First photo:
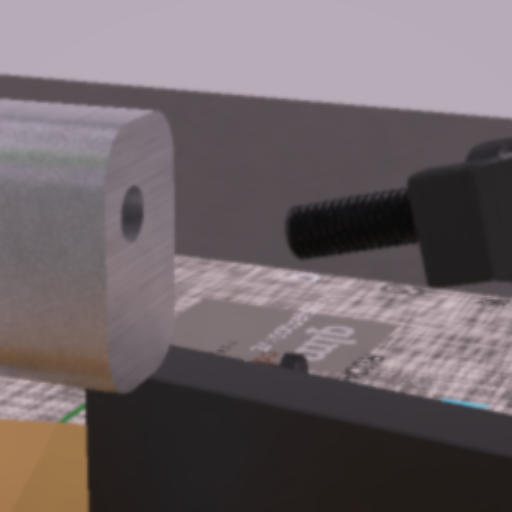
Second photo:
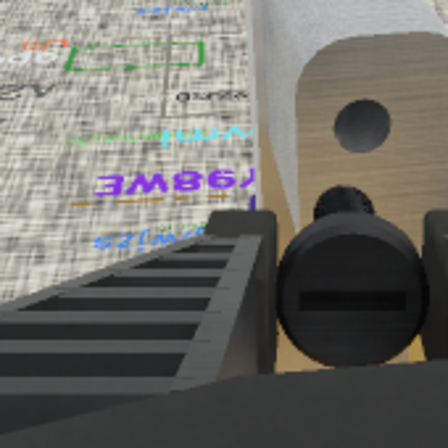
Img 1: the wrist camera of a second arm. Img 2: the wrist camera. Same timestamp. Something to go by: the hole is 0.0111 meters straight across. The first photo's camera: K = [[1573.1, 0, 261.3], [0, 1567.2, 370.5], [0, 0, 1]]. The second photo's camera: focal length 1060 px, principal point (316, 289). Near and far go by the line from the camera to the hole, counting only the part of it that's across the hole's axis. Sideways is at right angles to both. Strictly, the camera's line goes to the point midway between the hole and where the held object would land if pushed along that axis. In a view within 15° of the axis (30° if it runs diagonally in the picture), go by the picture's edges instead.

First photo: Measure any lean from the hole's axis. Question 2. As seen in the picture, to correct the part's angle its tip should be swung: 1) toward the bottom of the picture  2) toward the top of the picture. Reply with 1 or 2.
2

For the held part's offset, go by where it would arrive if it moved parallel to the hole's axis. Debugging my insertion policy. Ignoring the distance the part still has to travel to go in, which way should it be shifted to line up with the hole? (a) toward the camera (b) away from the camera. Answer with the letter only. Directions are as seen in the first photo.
b

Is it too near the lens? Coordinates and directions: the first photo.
Yes

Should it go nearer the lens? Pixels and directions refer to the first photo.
No

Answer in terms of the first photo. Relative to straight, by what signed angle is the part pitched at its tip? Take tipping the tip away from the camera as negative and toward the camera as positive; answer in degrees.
-13°

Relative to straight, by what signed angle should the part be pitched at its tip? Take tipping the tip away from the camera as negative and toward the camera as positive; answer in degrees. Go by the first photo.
+13°
